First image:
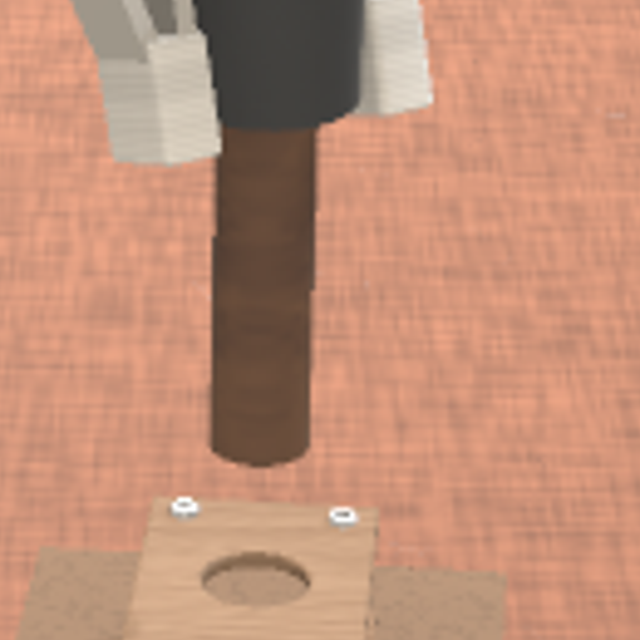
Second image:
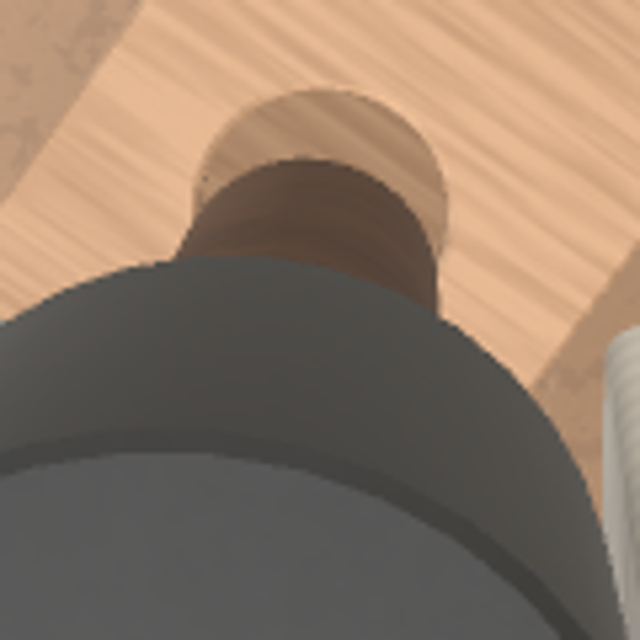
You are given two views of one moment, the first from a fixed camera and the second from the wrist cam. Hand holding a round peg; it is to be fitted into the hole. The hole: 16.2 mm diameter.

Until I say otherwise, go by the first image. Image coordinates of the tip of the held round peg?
(259, 444)

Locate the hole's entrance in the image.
(255, 579)

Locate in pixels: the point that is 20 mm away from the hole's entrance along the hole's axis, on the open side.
(258, 460)

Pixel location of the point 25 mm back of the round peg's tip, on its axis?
(262, 288)

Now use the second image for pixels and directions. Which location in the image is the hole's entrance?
(324, 213)

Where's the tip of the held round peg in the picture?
(307, 287)

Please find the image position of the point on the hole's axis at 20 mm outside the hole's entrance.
(310, 277)

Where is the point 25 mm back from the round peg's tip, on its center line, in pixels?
(282, 403)

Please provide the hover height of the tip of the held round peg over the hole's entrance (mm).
22.6 mm

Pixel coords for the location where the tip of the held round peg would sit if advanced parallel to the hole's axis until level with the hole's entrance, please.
(323, 213)

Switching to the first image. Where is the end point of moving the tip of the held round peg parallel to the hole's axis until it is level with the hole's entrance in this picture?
(256, 579)
